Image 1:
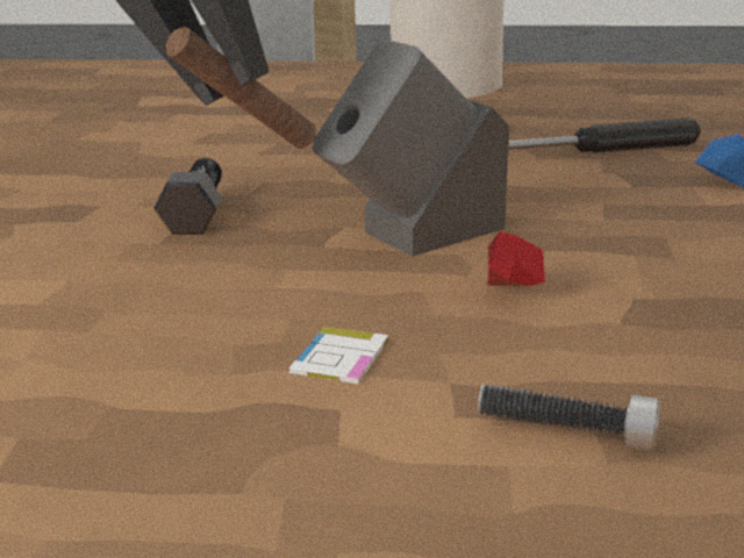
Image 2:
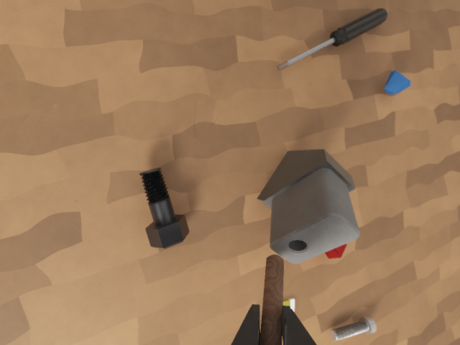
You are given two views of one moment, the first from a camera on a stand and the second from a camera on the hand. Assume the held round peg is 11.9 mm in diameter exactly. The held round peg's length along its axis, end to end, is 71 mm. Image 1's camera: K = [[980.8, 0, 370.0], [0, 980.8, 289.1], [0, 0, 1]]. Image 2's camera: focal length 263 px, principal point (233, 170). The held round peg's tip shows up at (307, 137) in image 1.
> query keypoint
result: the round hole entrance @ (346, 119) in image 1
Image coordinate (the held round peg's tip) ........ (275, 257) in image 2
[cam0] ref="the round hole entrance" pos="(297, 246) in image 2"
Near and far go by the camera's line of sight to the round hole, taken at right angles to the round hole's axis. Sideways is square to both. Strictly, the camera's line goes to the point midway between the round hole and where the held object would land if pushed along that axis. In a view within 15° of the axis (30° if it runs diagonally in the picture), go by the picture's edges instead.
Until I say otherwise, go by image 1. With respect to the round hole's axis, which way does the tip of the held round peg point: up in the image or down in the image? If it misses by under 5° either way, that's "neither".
neither
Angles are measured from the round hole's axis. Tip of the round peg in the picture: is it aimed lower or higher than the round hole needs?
higher
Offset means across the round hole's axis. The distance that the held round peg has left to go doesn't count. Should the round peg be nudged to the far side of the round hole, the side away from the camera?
No
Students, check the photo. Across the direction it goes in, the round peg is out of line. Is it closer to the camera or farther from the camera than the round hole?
Farther
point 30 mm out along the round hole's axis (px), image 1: (297, 76)
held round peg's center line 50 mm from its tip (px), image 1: (217, 71)
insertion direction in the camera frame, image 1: [0.60, 0.43, 0.67]
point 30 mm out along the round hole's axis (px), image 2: (299, 289)
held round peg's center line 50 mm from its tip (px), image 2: (270, 341)
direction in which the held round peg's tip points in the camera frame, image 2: [0.16, -0.65, 0.74]
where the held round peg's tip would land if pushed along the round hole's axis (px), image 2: (275, 250)
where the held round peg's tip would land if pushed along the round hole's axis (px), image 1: (317, 146)
